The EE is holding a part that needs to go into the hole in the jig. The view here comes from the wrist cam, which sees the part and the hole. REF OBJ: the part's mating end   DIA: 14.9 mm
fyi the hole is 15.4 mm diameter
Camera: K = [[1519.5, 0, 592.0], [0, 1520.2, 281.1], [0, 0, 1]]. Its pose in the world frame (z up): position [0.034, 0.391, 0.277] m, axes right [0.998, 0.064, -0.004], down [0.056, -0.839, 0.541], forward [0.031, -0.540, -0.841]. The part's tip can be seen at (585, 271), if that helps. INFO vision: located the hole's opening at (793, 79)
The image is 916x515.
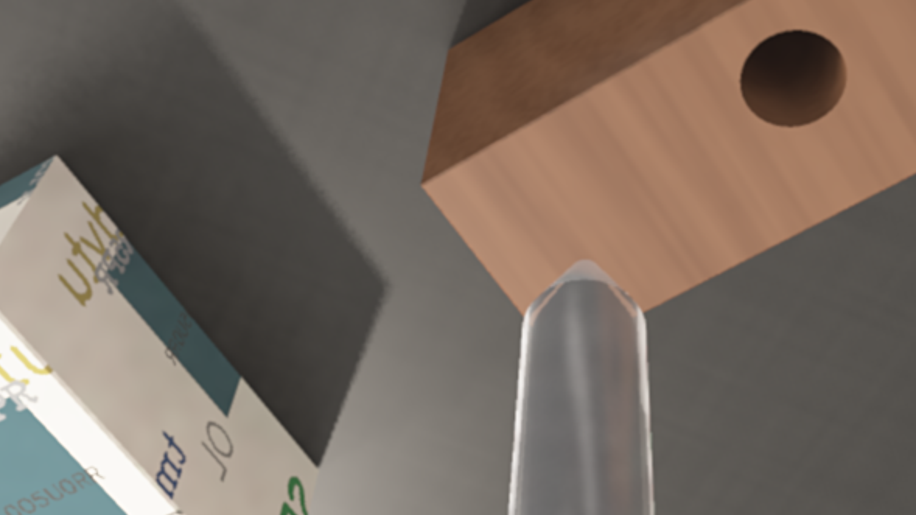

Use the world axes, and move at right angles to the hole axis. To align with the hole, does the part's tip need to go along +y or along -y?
+y
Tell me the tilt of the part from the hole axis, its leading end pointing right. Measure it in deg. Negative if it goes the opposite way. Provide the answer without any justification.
0
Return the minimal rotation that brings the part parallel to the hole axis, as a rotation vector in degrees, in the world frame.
[0, 0, 0]
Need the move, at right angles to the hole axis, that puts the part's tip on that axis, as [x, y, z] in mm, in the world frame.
[29.0, 12.5, 0.0]
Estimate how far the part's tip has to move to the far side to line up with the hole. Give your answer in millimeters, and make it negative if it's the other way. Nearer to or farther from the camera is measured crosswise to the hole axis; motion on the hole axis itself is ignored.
-6.6
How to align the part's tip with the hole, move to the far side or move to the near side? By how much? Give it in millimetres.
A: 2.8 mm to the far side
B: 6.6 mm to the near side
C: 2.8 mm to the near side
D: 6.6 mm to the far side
B
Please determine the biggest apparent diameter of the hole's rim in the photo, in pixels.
108 px
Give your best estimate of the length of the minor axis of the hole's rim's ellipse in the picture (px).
96 px
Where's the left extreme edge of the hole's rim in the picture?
(740, 85)
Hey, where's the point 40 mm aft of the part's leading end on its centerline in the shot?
(582, 473)
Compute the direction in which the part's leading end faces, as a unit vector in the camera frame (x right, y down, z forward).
[0.00, -0.54, 0.84]
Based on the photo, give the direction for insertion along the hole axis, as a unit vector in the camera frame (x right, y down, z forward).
[0.00, -0.54, 0.84]
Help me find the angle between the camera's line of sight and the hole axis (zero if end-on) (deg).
26 degrees
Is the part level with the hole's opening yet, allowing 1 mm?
No
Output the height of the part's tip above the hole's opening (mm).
35.2 mm
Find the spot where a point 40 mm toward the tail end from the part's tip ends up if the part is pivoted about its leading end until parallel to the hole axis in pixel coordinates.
(582, 473)
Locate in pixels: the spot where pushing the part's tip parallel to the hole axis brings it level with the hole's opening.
(587, 144)
